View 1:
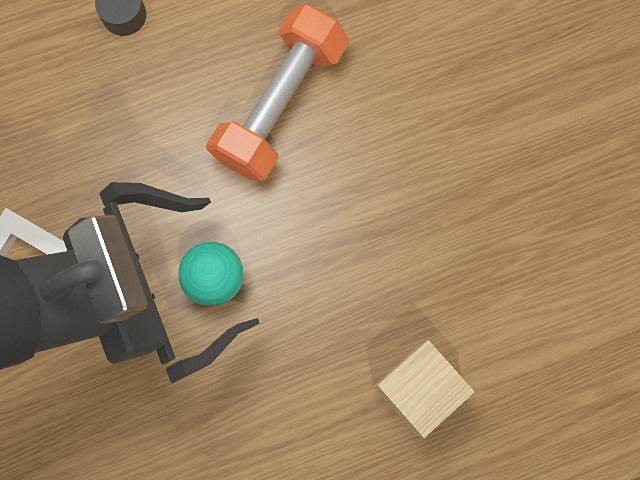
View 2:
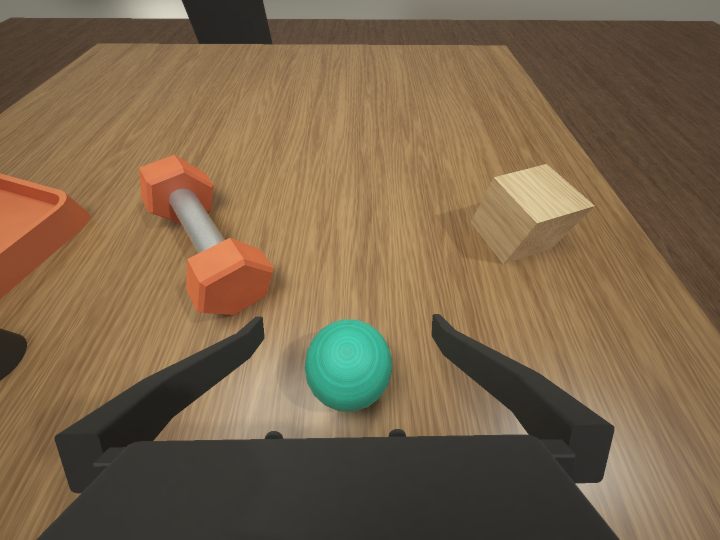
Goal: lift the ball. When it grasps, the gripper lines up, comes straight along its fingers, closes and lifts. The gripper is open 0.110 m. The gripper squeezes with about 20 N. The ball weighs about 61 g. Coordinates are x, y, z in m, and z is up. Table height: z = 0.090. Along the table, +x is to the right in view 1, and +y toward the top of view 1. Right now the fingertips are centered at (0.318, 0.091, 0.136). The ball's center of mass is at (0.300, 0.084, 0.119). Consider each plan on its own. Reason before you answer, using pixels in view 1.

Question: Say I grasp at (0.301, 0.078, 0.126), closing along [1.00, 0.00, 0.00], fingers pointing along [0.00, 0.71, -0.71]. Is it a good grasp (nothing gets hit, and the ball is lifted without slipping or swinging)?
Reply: Open fingertips: (148, 279) and (272, 278)
Their height above the table: 0.036 m
Way in: clear.
The fingers overlap it by 0.020 m from their tips.
Width at the pads: 0.054 m
Once gripped, the pads press on it about 15° from head-on.
Weight: about 61 g
Center of mass: (211, 273)
The pads can hold that.
Answer: Yes.

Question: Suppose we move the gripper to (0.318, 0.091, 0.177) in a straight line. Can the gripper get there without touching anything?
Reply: Path of the gripper's tip: (228, 262) to (224, 254)
Height above the table: 0.046 m to 0.087 m
Nothing is in the way.
Answer: Yes.

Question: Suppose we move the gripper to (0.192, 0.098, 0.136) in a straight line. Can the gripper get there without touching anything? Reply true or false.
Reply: Path of the gripper's tip: (228, 262) to (85, 255)
Height above the table: 0.046 m to 0.046 m
Nothing is in the way.
Answer: true
